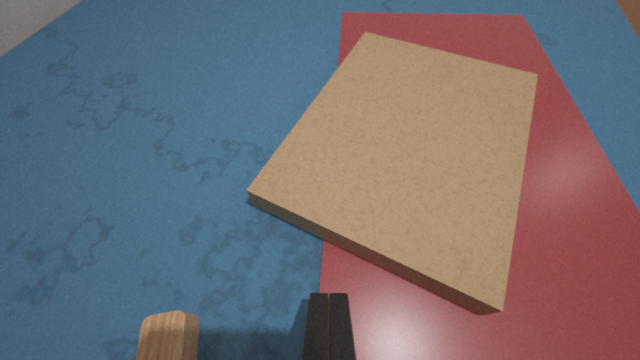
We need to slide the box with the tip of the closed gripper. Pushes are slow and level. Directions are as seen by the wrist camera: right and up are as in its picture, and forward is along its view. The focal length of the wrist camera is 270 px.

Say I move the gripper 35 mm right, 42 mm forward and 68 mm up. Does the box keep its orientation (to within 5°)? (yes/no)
yes

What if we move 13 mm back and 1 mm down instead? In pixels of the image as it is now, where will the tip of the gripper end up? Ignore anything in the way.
(329, 321)

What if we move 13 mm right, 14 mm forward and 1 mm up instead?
(348, 295)

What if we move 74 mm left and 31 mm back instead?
(162, 340)

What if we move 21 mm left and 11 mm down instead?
(290, 326)
